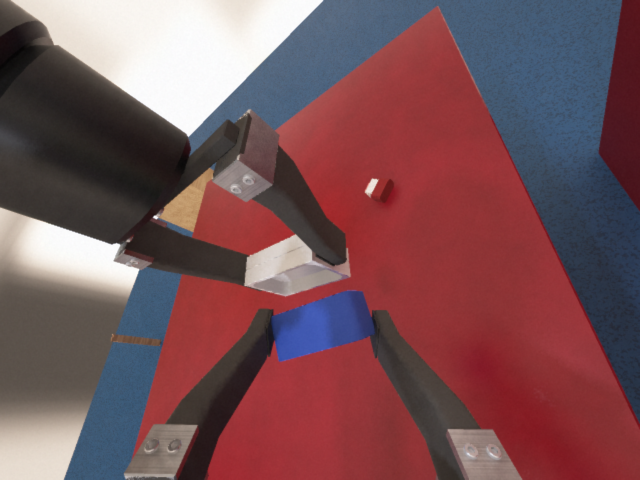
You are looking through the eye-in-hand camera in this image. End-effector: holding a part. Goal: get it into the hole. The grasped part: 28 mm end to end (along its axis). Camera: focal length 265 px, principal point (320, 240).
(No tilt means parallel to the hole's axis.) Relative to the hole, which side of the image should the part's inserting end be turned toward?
Right

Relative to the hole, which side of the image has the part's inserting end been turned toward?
Left
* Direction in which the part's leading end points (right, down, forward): [-0.27, -0.91, 0.33]

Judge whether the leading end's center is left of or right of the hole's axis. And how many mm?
Right, 14.1 mm

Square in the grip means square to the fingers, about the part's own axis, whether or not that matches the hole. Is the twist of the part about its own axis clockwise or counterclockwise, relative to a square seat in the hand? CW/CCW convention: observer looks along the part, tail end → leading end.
Counterclockwise

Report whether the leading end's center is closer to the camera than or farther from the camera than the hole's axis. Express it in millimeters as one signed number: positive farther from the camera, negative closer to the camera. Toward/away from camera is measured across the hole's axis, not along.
-6.8

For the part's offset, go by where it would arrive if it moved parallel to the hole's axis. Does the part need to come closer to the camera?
No.
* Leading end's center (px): (316, 304)
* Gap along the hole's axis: 18.6 mm
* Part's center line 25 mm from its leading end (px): (327, 342)
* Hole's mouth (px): (296, 281)

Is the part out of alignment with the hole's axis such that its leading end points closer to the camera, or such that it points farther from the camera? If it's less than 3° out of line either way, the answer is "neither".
Closer
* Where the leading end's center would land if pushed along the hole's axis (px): (316, 278)

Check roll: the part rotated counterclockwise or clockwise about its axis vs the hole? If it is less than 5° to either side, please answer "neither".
Clockwise

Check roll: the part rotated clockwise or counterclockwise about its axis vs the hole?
Clockwise

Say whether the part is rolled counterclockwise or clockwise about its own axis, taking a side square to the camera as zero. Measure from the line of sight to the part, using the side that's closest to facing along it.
Counterclockwise
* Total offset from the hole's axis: 15.6 mm
